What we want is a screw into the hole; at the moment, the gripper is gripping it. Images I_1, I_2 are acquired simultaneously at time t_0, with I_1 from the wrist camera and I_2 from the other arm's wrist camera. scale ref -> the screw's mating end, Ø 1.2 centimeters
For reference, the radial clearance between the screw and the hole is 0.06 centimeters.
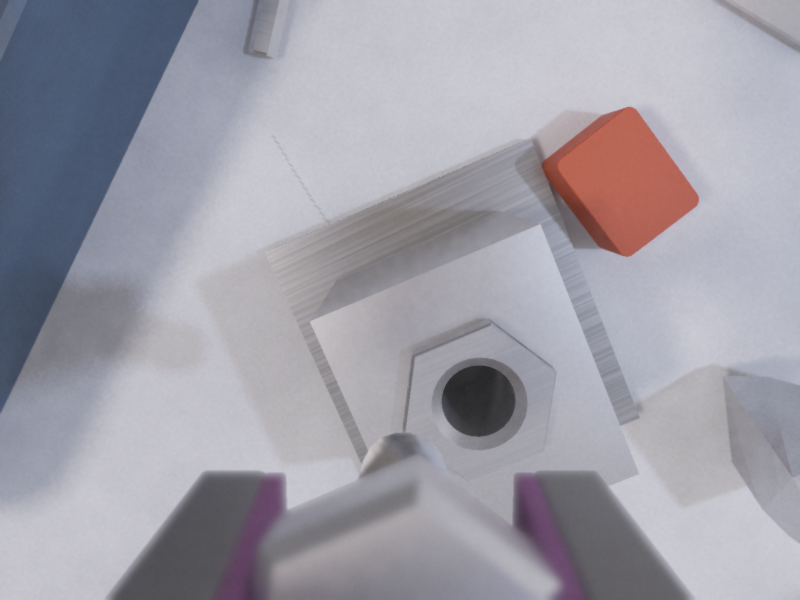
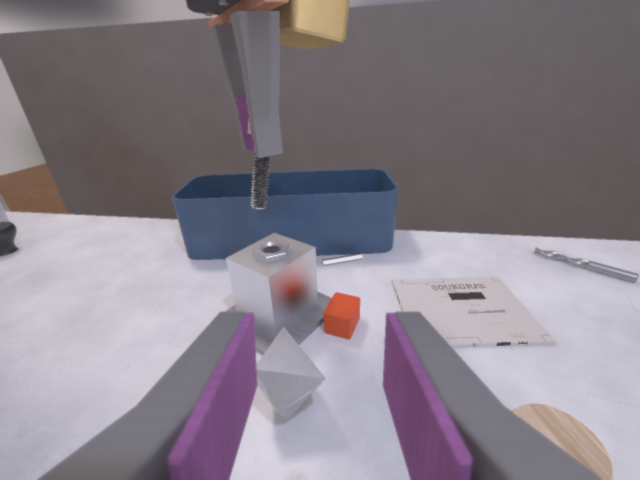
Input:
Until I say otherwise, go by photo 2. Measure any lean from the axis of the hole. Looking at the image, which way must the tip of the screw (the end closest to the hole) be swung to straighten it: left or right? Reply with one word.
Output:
right

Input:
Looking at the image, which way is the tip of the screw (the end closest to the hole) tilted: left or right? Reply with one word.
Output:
left

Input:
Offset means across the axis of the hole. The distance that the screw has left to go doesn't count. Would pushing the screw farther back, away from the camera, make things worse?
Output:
Yes

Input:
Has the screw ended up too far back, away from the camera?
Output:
Yes

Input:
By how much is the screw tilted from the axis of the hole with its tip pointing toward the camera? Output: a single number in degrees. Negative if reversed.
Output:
4

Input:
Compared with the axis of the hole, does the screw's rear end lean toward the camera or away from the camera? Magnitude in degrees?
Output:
Away, 4°
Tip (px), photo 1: x=404, y=473
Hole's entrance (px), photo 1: x=479, y=404
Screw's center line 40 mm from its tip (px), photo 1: x=401, y=558
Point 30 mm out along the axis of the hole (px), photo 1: x=501, y=468
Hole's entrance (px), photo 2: x=271, y=247
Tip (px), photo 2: x=258, y=206
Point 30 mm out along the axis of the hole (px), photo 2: x=266, y=210
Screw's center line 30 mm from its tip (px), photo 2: x=261, y=165
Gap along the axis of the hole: 28 mm
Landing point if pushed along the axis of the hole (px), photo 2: x=263, y=240
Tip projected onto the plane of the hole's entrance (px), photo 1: x=403, y=412

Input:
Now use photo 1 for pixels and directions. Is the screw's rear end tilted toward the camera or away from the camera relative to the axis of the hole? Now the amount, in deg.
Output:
Toward, 11°

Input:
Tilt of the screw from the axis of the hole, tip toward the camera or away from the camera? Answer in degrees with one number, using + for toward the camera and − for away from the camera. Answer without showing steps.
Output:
-11
